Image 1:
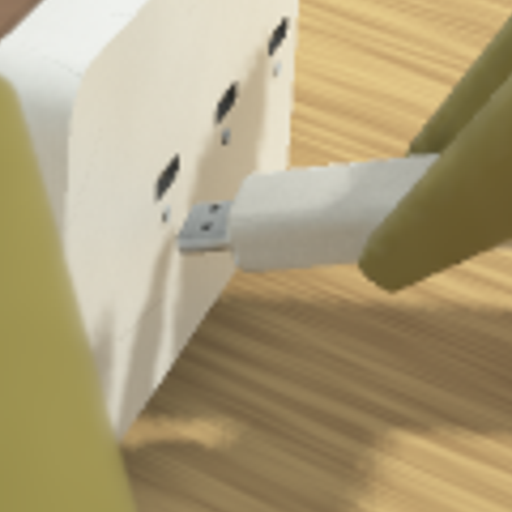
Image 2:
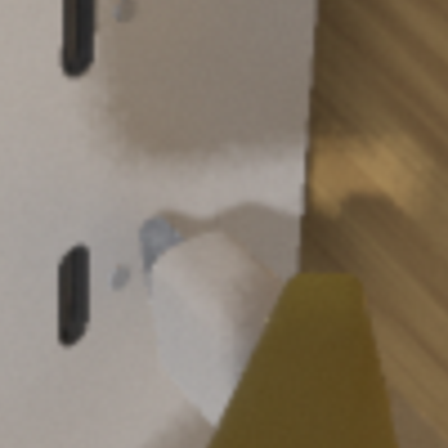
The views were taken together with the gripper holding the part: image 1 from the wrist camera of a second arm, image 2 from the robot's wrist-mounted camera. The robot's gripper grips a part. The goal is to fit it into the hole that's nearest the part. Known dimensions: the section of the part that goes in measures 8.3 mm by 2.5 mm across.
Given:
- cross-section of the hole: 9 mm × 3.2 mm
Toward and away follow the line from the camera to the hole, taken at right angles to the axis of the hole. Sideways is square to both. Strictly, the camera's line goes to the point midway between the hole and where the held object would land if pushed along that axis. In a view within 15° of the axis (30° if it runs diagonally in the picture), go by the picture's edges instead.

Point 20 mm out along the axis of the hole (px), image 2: [257, 401]
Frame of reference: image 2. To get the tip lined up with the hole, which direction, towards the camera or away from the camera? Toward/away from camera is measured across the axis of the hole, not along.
Towards
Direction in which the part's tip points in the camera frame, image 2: [-0.57, -0.35, 0.74]
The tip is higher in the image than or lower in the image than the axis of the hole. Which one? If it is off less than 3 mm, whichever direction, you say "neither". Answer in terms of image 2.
Higher
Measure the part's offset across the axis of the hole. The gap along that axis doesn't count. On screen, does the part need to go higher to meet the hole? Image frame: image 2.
No
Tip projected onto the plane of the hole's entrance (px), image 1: [168, 226]
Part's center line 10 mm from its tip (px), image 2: [214, 319]
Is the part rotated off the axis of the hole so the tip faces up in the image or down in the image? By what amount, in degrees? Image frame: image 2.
Up, 11 deg
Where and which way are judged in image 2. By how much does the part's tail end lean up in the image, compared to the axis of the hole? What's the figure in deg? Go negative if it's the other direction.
-11
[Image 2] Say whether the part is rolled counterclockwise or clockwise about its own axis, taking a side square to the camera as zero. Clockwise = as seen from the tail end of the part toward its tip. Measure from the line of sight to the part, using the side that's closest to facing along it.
Clockwise
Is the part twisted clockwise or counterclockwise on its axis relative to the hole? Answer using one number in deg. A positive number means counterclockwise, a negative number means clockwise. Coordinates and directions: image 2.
10
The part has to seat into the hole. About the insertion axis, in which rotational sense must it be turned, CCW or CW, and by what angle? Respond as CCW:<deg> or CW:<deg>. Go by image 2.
CW:10
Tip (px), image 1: [186, 229]
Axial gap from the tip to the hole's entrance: 2 mm
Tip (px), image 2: [156, 259]
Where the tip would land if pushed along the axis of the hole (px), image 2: [138, 249]
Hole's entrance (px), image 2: [73, 296]
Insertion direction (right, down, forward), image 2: [-0.78, -0.28, 0.55]
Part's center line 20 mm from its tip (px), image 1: [354, 212]
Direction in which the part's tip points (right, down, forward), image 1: [-0.92, 0.12, 0.37]
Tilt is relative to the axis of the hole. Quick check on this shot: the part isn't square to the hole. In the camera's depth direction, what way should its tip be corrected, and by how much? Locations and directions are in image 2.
Toward the camera, 12°
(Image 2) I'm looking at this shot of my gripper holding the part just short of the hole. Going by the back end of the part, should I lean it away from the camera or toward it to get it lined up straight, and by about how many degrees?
Away from the camera, 12°
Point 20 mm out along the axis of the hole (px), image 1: [340, 208]
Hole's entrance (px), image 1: [167, 178]
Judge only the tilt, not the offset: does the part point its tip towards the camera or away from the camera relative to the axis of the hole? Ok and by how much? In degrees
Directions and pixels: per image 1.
Away, 8 deg
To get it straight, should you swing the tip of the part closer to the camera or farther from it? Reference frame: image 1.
closer
